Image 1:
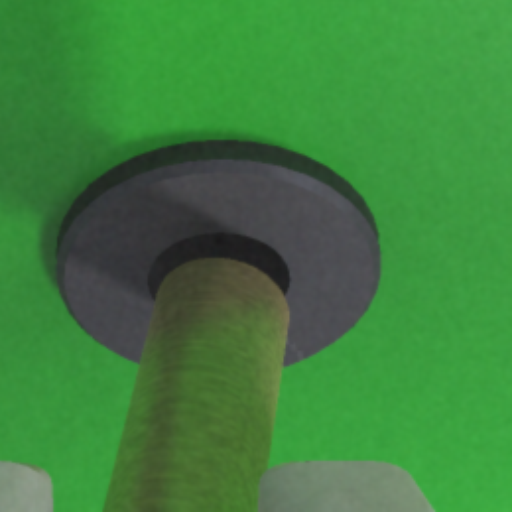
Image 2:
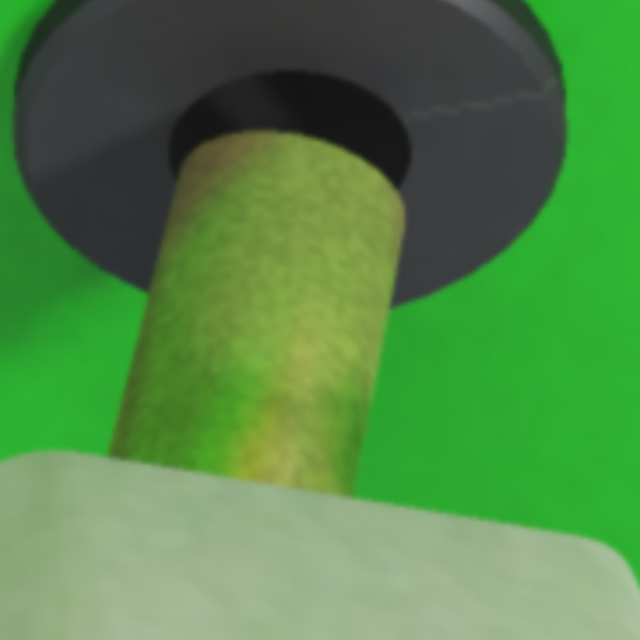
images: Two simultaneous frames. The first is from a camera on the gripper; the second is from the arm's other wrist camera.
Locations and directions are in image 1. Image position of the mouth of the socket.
(218, 281)

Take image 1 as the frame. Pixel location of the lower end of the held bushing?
(222, 310)

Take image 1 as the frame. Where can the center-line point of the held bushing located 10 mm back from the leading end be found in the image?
(189, 476)

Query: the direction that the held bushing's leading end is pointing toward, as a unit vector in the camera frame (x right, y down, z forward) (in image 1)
[0.17, -0.48, 0.86]

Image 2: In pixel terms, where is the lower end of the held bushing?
(291, 201)

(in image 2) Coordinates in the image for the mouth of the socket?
(289, 154)

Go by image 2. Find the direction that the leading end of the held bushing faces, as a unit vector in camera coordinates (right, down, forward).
[0.21, -0.70, 0.68]

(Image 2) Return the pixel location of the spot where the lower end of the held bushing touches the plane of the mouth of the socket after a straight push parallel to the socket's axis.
(290, 152)

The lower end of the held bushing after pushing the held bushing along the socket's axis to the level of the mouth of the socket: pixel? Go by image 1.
(221, 281)

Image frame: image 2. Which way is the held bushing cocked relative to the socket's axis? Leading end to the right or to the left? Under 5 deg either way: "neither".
right

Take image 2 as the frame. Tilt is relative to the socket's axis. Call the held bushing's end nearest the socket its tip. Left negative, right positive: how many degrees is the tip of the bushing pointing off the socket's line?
11°

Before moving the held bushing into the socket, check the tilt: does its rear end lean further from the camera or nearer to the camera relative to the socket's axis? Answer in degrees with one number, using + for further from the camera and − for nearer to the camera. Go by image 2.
7

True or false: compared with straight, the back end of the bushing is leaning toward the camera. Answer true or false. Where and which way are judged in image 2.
false

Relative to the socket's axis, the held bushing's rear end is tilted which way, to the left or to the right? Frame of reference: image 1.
left
